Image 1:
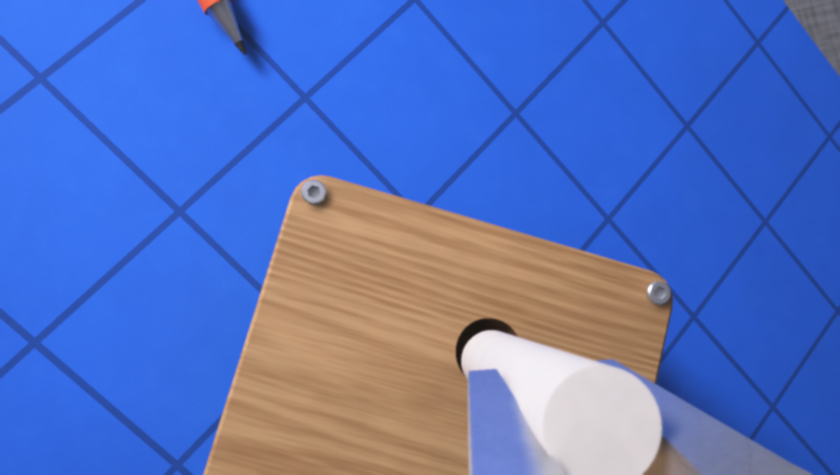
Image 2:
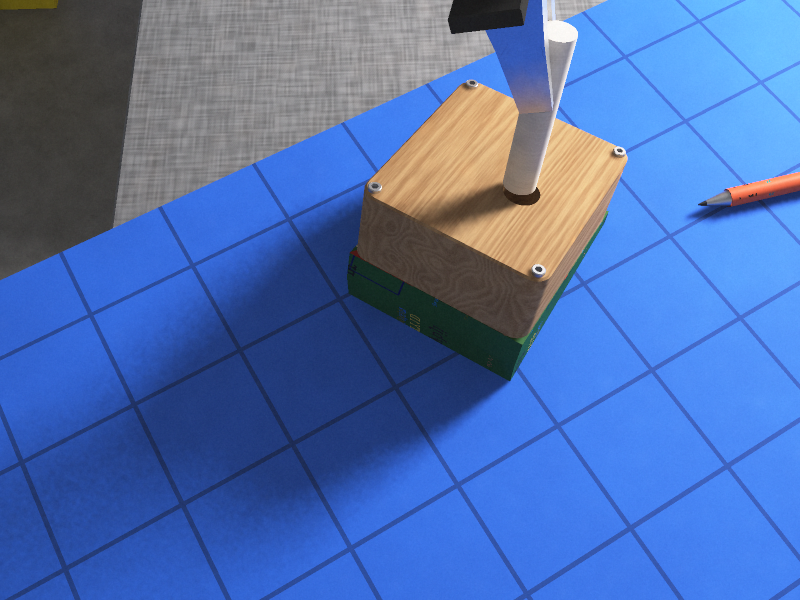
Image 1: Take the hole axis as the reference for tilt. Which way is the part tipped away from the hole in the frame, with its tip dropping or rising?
rising

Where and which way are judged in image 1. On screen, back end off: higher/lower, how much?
Lower, 1.8°

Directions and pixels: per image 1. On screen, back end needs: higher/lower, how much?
Higher, 1.8°

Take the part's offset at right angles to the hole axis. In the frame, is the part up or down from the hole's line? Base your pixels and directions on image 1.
It's down from the line in the frame.

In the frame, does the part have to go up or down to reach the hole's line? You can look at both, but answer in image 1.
It has to go up in the frame.

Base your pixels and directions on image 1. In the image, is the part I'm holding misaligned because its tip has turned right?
Yes
